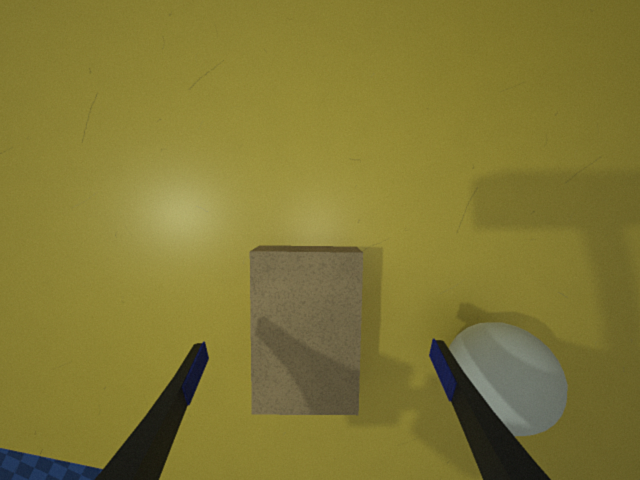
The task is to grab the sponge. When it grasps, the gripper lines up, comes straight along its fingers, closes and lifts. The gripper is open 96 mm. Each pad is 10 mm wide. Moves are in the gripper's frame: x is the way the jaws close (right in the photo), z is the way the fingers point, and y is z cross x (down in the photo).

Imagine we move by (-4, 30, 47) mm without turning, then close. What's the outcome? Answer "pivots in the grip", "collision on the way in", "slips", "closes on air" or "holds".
holds
